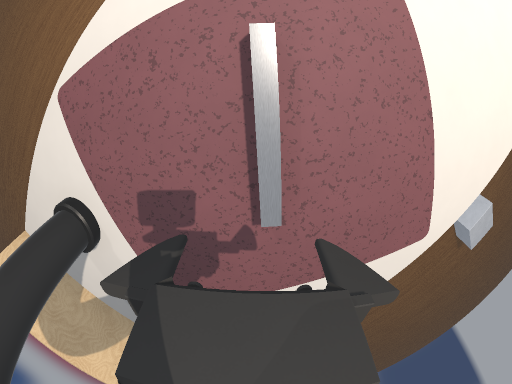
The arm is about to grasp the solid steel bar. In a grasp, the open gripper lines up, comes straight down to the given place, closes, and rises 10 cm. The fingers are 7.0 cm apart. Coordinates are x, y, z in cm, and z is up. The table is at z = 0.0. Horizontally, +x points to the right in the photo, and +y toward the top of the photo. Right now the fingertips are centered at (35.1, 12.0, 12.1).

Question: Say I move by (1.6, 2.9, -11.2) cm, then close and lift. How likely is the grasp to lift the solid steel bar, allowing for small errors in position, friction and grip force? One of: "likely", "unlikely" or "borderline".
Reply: likely

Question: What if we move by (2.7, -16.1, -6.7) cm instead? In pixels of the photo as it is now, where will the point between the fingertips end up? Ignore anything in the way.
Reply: (275, 307)

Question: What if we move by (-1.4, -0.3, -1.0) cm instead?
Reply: (227, 233)
